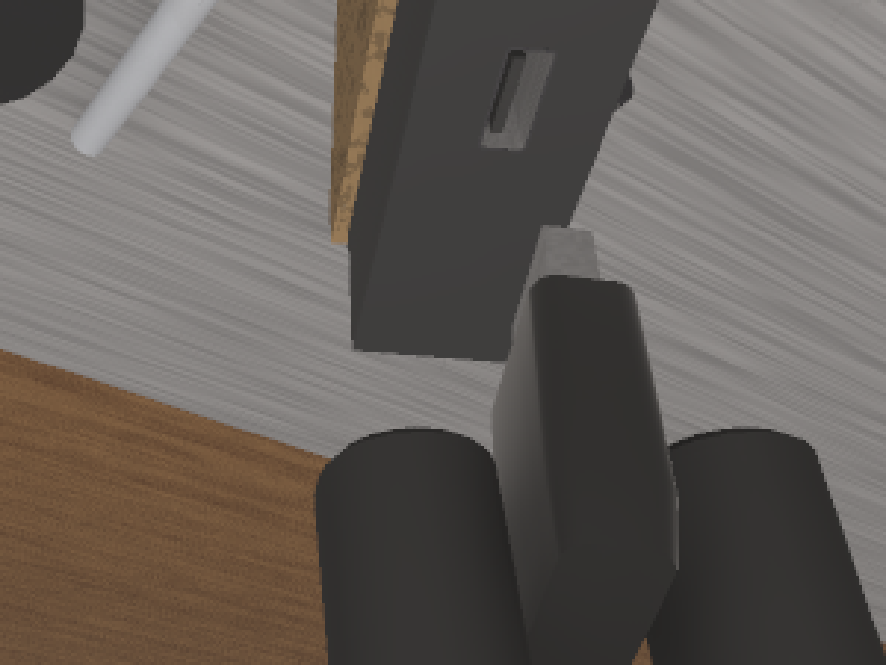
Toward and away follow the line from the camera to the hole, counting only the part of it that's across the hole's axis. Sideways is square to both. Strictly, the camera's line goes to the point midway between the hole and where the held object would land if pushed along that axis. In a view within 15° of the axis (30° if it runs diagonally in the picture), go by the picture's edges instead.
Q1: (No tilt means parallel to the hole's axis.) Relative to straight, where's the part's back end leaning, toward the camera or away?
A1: It's leaning toward the camera.

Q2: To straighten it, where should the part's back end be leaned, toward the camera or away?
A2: It should be leaned away from the camera.

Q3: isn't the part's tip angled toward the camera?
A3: no

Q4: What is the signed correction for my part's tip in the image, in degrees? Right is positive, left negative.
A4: -2°

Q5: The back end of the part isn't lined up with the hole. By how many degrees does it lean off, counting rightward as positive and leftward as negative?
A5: -2°
